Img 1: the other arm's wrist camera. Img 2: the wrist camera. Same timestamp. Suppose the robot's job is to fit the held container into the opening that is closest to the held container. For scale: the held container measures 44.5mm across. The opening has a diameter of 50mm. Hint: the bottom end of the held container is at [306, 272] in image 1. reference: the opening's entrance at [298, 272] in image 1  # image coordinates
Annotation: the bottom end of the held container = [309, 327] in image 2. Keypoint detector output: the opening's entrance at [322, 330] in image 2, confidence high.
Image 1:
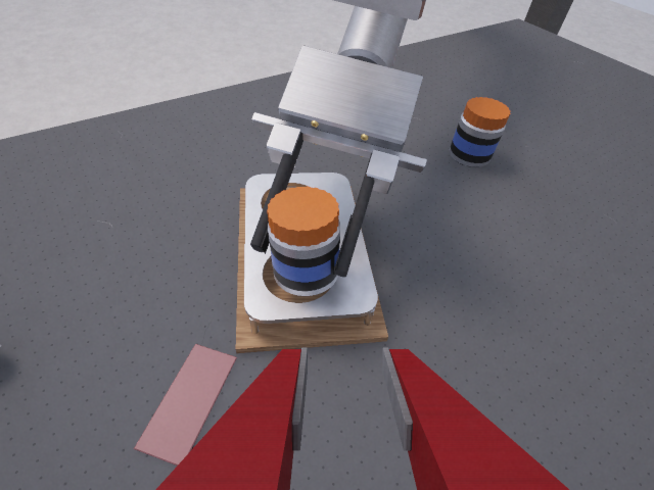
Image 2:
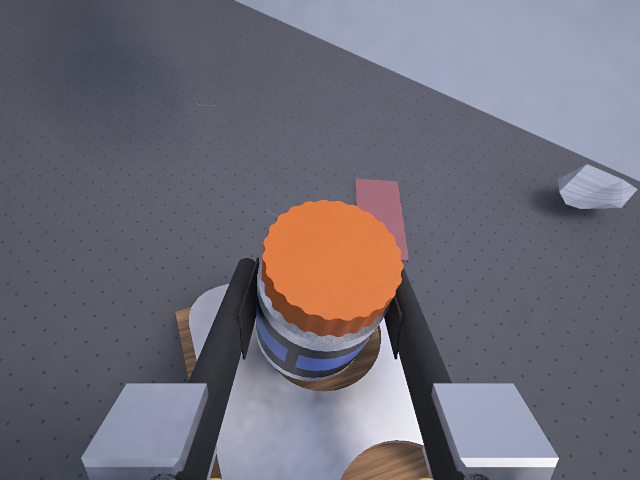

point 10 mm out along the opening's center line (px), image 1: [299, 263]
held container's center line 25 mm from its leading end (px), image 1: [305, 246]
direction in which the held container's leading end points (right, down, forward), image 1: [0.00, 0.73, 0.69]
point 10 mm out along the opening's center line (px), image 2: [324, 319]
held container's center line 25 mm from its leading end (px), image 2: [318, 301]
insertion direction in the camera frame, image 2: [-0.07, 0.63, 0.77]
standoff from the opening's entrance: 2.3 mm
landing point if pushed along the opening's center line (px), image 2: [309, 330]
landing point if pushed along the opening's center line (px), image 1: [306, 274]
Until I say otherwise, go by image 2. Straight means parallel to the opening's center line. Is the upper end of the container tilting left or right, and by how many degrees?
Right, 5.4 degrees
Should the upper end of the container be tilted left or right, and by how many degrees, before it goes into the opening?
Left, 5.4 degrees
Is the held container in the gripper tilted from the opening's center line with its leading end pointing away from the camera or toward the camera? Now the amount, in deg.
3.1° away
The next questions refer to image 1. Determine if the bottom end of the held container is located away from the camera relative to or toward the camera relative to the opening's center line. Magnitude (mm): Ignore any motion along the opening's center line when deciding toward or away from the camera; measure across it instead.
1.5 mm toward
